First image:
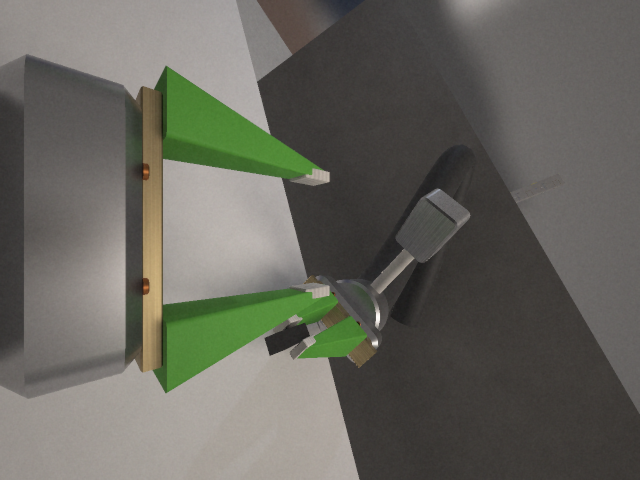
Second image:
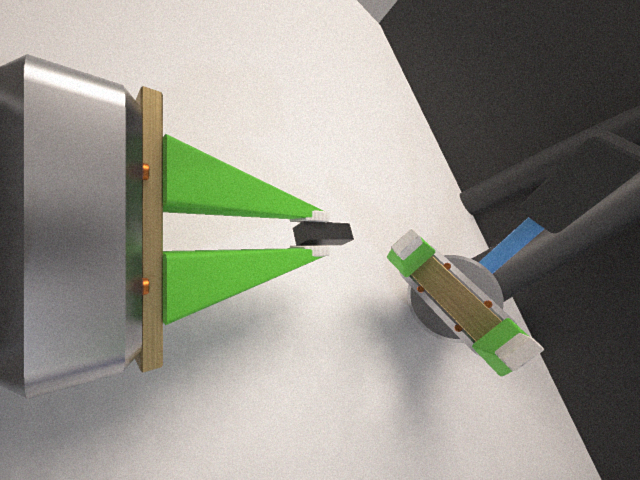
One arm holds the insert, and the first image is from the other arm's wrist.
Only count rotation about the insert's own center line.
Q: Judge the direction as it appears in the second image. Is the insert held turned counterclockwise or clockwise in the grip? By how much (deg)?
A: Counterclockwise, 20°
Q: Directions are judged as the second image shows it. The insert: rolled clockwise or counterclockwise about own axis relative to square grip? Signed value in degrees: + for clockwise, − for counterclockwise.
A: -20
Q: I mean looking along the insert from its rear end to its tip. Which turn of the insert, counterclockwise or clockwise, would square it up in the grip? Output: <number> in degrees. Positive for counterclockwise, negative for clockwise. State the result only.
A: -20
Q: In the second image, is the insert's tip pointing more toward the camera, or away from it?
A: Away
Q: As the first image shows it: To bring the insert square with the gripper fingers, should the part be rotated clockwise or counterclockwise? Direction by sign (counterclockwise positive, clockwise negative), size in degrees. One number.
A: 20
